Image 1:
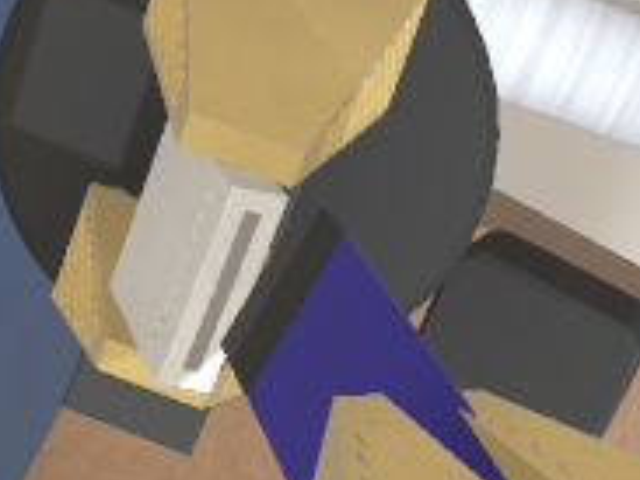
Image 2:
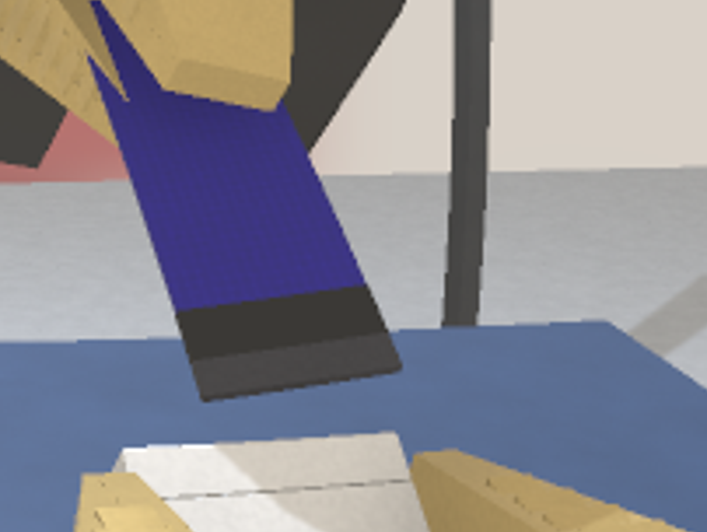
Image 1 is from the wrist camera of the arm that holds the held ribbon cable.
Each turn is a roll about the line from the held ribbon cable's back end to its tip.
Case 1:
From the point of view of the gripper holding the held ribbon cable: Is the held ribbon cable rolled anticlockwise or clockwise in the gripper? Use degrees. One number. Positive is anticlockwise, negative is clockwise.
-21
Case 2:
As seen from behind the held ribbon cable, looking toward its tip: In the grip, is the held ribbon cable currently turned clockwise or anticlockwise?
Clockwise
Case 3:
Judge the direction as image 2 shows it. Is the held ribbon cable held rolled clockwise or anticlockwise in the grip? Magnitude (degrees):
Anticlockwise, 21 deg
